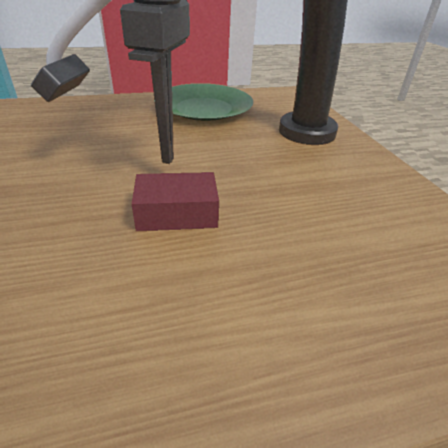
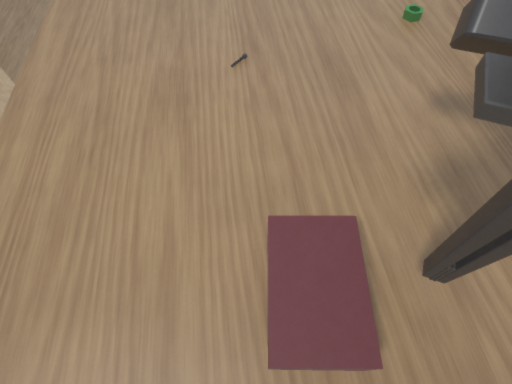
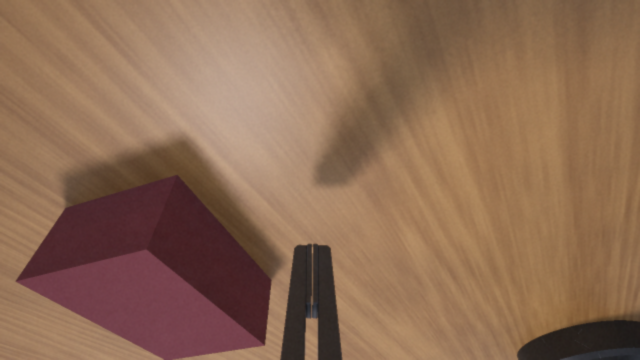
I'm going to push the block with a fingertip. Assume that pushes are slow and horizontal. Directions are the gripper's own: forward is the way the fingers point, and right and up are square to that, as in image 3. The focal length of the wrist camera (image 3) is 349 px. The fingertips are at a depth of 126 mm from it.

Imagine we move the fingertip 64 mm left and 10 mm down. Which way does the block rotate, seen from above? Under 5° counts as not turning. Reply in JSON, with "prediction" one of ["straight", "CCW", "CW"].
{"prediction": "CCW"}

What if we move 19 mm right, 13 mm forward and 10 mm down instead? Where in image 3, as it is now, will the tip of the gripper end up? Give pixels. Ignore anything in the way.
(359, 238)

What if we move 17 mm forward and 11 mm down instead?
(312, 233)
